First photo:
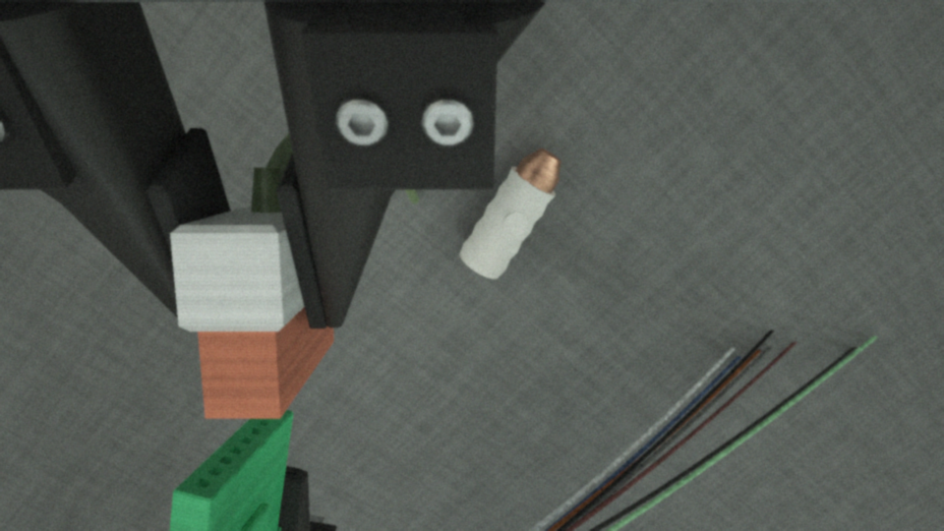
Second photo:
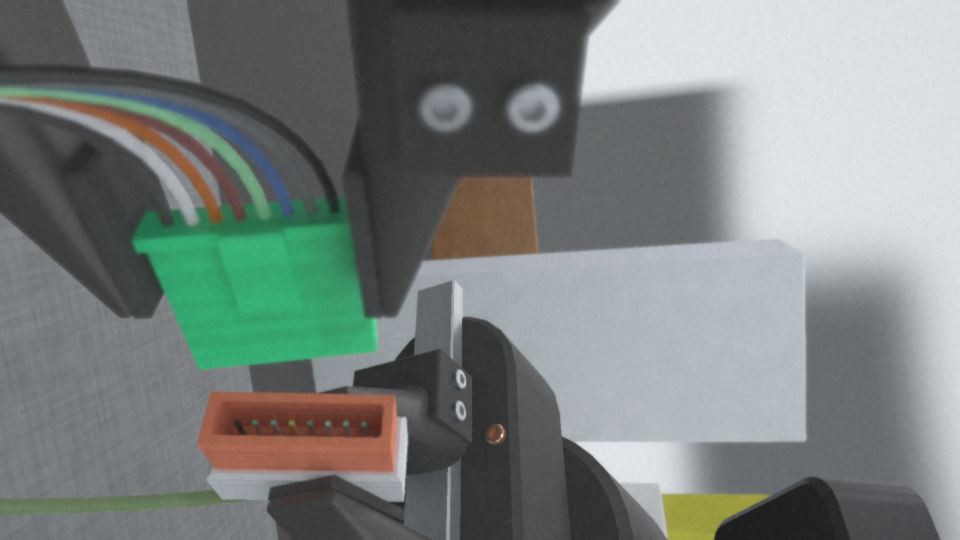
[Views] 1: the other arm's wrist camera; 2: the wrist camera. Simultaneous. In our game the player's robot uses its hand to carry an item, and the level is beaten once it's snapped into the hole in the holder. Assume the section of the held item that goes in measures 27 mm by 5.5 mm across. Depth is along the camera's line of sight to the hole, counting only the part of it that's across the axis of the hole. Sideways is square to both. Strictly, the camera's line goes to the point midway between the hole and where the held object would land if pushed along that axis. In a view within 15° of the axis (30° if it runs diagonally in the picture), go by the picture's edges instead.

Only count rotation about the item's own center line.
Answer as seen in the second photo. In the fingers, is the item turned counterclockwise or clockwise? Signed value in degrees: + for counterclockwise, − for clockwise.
+7.8
